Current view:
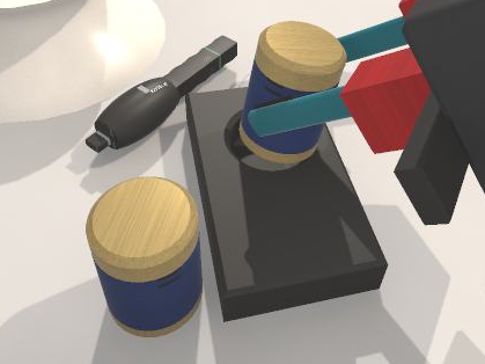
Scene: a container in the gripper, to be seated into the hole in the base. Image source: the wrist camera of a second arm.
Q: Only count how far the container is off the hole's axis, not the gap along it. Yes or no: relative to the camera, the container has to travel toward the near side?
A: No
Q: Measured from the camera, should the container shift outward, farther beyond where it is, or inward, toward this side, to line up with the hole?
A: Outward
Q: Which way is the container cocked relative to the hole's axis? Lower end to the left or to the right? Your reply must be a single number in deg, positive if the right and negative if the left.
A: -8
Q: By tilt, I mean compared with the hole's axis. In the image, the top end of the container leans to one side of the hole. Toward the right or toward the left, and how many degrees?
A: Toward the right, 8°
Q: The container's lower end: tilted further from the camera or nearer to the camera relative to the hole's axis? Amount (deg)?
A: 4° nearer
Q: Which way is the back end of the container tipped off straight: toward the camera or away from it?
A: The back end is tipped away from the camera.
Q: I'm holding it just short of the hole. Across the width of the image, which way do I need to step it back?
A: To the left.
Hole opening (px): [270, 135]
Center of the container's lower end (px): [277, 137]
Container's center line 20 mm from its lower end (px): [289, 97]
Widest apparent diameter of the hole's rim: 83 px
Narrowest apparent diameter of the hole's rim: 60 px
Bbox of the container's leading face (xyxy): [243, 115, 310, 162]
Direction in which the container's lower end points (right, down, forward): [-0.20, 0.76, 0.61]
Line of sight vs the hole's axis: 44°
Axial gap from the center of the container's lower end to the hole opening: 2 mm
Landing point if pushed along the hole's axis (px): [277, 141]
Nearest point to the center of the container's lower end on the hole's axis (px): [271, 131]
